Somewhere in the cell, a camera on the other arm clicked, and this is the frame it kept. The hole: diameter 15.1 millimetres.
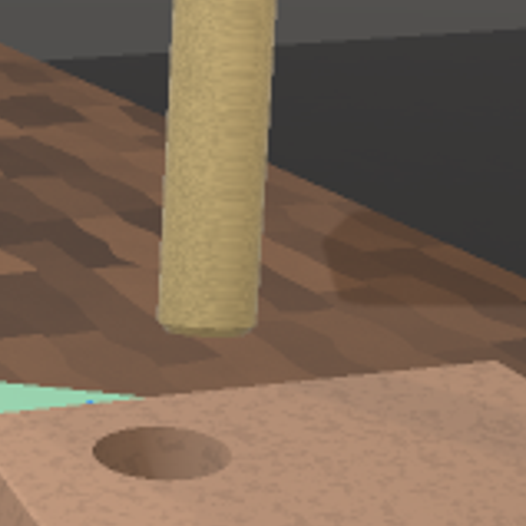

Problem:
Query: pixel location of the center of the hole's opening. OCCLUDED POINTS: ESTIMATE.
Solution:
(162, 452)
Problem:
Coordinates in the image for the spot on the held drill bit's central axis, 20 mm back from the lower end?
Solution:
(215, 173)
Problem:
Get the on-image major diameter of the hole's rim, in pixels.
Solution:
139
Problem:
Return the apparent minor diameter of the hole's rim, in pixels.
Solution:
54
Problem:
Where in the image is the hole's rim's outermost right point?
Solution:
(232, 456)
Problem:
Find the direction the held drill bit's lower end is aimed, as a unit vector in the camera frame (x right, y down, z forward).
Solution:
[-0.03, 0.98, 0.20]
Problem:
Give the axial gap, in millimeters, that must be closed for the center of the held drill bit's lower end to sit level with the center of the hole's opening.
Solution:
1 mm
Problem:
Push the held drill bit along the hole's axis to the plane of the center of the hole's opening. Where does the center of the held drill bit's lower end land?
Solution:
(205, 340)
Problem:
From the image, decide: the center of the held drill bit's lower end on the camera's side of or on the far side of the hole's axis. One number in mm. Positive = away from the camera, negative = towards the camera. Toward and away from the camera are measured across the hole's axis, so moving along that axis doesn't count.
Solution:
38
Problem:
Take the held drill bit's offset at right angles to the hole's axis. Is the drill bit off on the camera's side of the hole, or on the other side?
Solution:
the other side
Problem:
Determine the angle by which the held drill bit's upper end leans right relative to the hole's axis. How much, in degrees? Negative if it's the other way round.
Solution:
0
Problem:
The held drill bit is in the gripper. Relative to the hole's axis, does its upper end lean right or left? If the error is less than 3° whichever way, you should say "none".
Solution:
none
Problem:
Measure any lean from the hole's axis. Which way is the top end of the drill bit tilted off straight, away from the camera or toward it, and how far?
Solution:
Away from the camera, 12 degrees
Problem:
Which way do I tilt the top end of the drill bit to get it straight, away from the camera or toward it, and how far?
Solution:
Toward the camera, 12 degrees
